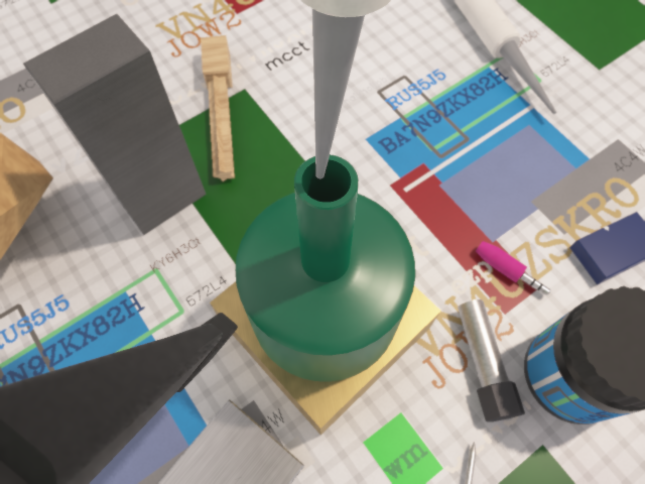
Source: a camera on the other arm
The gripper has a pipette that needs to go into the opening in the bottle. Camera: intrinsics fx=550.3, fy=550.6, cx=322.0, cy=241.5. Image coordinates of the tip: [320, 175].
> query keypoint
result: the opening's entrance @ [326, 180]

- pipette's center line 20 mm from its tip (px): [327, 113]
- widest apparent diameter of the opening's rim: 49 px
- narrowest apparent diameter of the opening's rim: 42 px
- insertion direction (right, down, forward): [0.00, 0.42, 0.91]
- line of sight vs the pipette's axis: 38.5°
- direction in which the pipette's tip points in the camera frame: [-0.07, 0.52, 0.85]
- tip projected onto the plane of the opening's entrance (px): [320, 183]

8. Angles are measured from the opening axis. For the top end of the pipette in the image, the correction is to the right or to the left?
left

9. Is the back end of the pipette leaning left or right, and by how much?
Right, 4.3°

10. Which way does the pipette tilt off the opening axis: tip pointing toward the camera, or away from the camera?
toward

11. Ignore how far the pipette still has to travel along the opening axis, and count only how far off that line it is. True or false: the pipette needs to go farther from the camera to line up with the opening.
True

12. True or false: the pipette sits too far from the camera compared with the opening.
False
